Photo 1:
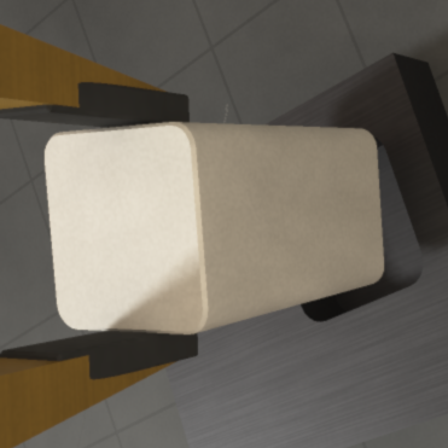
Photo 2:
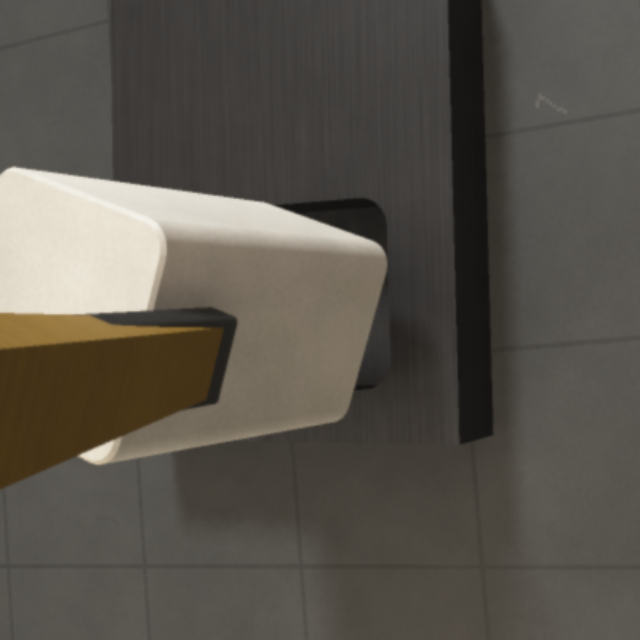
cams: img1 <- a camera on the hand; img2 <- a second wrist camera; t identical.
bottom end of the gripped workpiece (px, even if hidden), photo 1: (317, 208)
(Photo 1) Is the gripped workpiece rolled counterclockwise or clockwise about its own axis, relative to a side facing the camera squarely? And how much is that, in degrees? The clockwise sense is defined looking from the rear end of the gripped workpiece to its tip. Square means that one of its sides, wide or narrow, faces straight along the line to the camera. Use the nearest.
4° clockwise
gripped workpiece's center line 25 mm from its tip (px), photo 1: (241, 216)
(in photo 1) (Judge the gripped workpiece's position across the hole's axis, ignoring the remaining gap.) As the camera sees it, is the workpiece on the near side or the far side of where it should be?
the near side
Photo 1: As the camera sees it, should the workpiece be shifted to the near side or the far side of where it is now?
the far side
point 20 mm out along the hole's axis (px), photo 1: (286, 234)
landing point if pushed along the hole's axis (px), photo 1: (345, 207)
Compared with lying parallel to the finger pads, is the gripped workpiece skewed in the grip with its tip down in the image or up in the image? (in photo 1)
up
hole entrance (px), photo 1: (342, 230)
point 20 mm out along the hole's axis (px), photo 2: (243, 294)
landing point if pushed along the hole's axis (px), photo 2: (327, 310)
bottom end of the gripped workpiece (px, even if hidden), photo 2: (295, 310)
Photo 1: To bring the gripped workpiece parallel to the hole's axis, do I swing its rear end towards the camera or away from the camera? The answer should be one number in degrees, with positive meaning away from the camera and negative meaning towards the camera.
1
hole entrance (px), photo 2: (306, 295)
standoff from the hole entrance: 10.7 mm
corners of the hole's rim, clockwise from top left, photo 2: (227, 209), (386, 195), (390, 389), (231, 390)
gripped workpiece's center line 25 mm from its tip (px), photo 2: (201, 310)
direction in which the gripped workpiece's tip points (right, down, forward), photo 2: [0.42, 0.01, 0.91]
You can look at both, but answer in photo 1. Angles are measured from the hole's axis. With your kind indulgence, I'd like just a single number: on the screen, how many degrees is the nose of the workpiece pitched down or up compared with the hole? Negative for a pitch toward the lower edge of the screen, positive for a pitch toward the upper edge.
+3°
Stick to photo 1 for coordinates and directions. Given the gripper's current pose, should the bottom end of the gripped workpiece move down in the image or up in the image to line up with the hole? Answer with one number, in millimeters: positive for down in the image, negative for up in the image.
5.5
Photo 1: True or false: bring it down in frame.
True
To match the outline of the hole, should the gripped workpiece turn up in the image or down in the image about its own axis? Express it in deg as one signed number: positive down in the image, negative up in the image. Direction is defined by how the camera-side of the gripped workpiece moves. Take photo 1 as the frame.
-20
